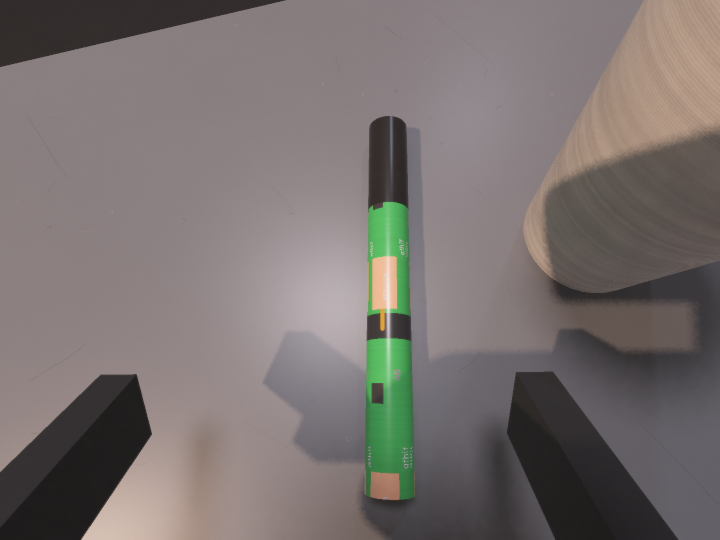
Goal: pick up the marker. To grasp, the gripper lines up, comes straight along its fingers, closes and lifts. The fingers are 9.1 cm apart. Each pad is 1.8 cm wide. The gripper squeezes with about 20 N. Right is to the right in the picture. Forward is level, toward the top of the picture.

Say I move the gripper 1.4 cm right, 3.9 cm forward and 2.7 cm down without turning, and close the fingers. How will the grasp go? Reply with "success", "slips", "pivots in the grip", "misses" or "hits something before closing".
slips

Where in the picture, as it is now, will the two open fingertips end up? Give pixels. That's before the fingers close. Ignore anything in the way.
[247, 283] and [510, 281]
